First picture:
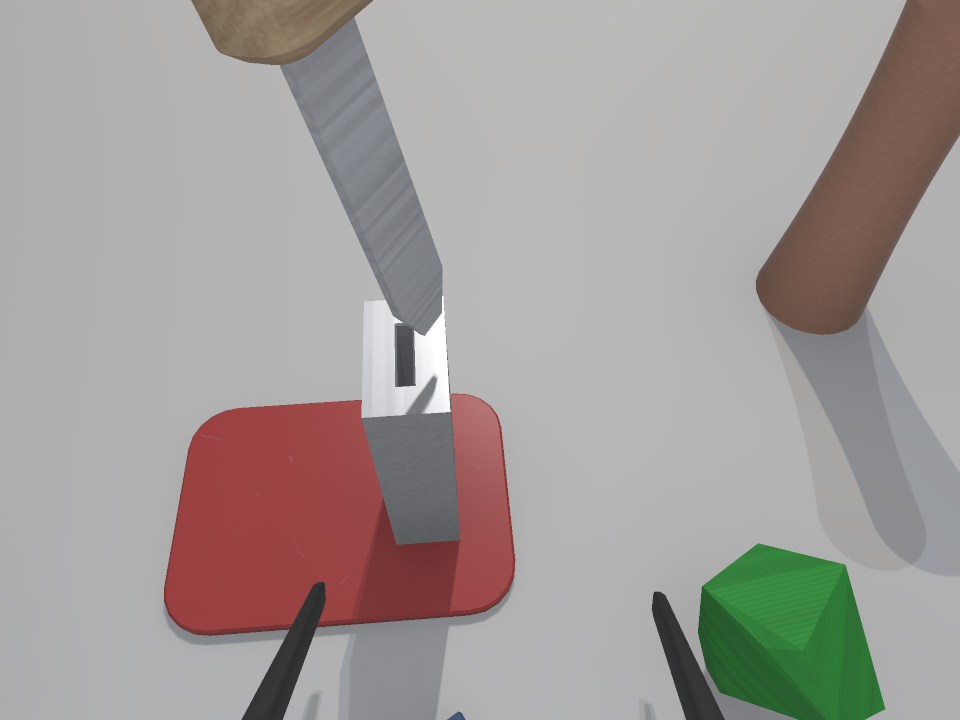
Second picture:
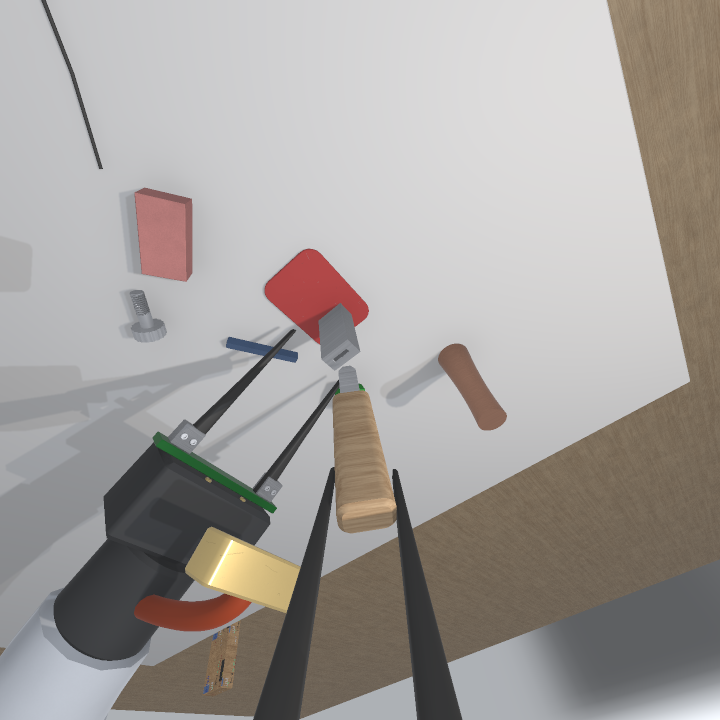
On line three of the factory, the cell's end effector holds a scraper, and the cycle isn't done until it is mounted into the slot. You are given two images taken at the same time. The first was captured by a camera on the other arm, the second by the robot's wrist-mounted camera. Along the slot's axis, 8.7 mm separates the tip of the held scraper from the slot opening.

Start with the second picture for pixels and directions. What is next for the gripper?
Swing the scraper's rear end 14° to the far side, pivoting on its leading end. Twist it 34° counterclockwise, as seen from its rear end. Move the scraper 0.0027 m left and 0.0046 m to the near side. Then slide it straight in.
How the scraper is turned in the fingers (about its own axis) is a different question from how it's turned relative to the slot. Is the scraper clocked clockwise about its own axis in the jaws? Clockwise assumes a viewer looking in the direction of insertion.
No
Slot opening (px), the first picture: (404, 353)
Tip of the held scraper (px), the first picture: (431, 323)
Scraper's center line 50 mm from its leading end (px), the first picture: (320, 46)
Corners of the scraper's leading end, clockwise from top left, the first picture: (437, 311), (442, 312), (424, 335), (420, 334)
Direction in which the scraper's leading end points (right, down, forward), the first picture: [0.22, 0.64, 0.74]
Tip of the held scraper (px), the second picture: (346, 366)
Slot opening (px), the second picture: (340, 355)
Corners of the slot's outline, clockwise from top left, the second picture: (332, 359), (346, 349), (349, 351), (335, 361)
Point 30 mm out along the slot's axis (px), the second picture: (344, 380)
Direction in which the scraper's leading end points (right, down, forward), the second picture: [-0.09, -0.37, 0.92]
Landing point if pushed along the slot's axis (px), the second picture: (345, 359)
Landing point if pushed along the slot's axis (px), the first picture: (434, 352)
